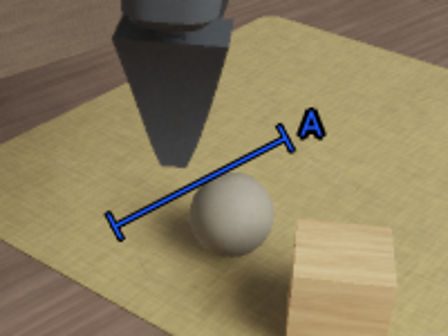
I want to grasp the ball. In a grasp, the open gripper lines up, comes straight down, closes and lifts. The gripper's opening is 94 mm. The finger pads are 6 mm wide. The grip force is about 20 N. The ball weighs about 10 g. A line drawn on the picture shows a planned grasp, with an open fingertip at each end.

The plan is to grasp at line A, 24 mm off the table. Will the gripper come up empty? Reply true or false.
true
